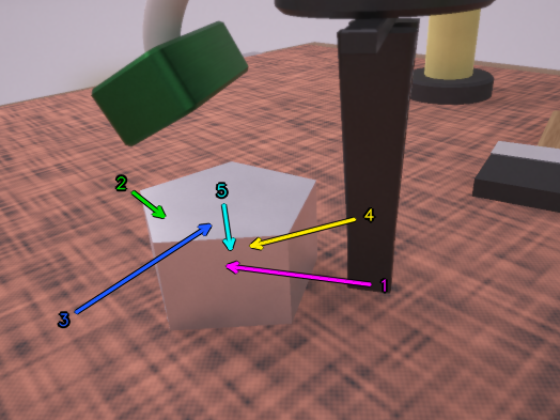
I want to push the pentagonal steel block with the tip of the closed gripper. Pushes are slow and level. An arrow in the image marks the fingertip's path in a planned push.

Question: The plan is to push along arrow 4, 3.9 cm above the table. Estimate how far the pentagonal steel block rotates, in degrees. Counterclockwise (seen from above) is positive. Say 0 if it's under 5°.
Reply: -27
